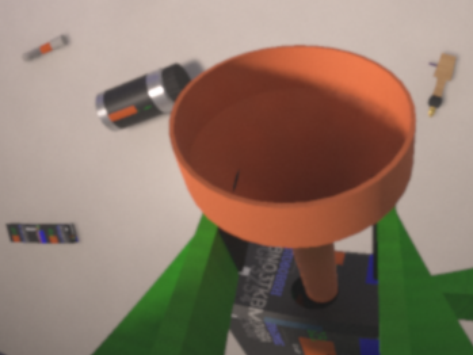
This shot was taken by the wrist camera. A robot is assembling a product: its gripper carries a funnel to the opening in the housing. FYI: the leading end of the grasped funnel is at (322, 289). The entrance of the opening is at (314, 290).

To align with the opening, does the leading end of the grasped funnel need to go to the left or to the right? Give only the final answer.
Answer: Left
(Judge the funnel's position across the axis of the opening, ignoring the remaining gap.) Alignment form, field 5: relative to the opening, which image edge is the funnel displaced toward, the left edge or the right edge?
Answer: Right edge
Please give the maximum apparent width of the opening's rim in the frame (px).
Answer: 48
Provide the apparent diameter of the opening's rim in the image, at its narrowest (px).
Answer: 37
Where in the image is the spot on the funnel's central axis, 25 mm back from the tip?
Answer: (312, 240)
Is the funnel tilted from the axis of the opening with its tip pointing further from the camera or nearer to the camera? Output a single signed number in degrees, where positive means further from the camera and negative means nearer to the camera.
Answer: 1
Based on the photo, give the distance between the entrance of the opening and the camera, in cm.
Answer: 12.7 cm
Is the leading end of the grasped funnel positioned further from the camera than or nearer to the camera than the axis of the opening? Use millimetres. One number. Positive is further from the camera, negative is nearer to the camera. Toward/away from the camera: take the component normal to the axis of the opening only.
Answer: -0.7
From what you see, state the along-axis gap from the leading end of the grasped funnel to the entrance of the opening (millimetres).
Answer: 1.5
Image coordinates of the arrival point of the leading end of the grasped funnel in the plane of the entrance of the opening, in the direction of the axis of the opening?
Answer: (322, 291)
